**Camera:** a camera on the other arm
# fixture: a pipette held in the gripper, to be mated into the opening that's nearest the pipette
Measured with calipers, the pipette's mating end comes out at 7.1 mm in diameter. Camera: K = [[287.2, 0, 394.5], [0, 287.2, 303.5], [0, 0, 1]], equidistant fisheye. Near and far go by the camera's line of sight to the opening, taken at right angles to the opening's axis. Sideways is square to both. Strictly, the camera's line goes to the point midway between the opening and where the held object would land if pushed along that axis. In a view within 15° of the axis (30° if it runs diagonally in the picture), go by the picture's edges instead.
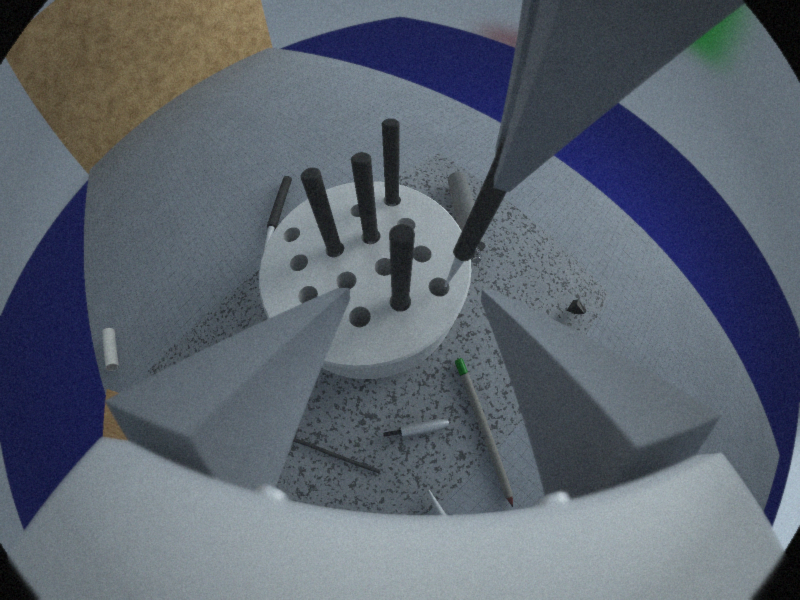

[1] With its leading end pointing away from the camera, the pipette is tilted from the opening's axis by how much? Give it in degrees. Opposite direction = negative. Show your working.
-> Leading end at x=445, y=286
50 mm back along its center line: x=469, y=239
If it were straight, that would be at x=459, y=245
The difference has a component of 9.3 px farther from the camera
At about 1.45 px/mm, that's 9.3 / 1.45 = 6.4 mm
Its back end leans asin(6.4 / 50) = 7° that way, so its leading end points closer to the camera
Final answer: -7
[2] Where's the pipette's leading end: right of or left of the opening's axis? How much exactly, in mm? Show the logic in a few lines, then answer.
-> Leading end at x=445, y=286, opening at x=439, y=286
Gap along the axis ≈ 2.1 mm
Pushed straight in, it lands at x=445, y=287
Its miss has a component of 5.9 px right
Scale that way ≈ 1.44 px/mm
Offset = 5.9 / 1.44 = 4.1 mm
Final answer: 4.1 mm right
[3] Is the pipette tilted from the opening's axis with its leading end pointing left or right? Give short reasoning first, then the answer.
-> Leading end at x=445, y=286
50 mm back along its center line: x=469, y=239
If it were straight, that would be at x=459, y=245
The difference has a component of 8.3 px right
At about 1.84 px/mm, that's 8.3 / 1.84 = 4.5 mm
Its back end leans asin(4.5 / 50) = 5° that way, so its leading end points left
Final answer: Left
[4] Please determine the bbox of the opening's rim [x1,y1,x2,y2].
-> [428, 277, 449, 296]
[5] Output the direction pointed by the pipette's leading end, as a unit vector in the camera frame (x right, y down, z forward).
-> [-0.12, 0.46, 0.88]
